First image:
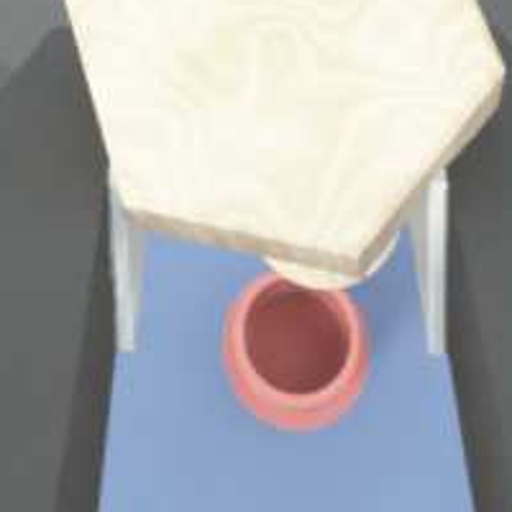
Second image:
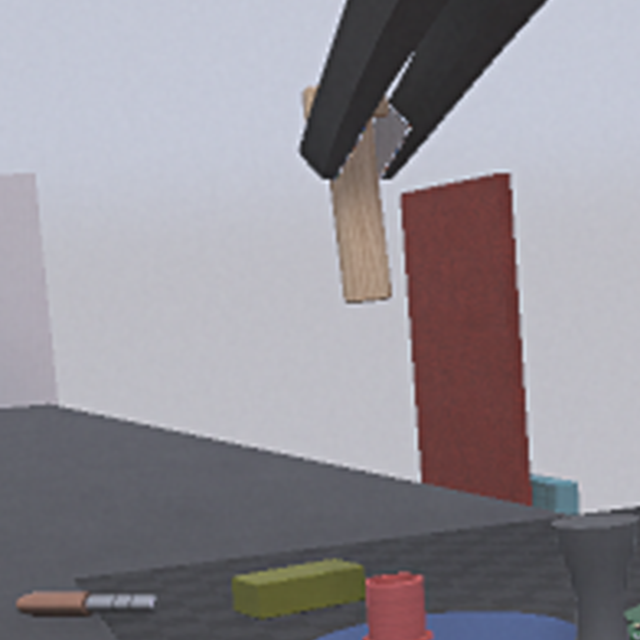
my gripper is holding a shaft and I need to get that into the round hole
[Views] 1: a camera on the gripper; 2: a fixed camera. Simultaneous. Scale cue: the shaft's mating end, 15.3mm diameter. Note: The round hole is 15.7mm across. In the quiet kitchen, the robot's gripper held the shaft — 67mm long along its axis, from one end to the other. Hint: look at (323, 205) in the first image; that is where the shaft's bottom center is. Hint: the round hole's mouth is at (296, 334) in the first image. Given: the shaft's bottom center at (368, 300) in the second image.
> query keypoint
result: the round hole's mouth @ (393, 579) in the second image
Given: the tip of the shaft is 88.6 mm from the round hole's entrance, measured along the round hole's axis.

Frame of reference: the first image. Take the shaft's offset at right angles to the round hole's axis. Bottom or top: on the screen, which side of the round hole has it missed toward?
top

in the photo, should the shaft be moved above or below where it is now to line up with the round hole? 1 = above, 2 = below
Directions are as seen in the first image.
2

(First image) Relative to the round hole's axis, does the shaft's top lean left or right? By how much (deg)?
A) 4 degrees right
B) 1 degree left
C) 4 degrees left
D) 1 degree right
C

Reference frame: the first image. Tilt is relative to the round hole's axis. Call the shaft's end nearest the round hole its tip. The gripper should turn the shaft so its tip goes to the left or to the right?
So the tip goes to the left.
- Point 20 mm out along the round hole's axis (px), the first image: (297, 319)
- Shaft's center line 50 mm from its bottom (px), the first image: (291, 86)
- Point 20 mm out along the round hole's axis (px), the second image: (388, 517)
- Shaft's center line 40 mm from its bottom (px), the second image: (353, 172)
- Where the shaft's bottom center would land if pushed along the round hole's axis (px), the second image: (390, 577)
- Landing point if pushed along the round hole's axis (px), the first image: (311, 309)
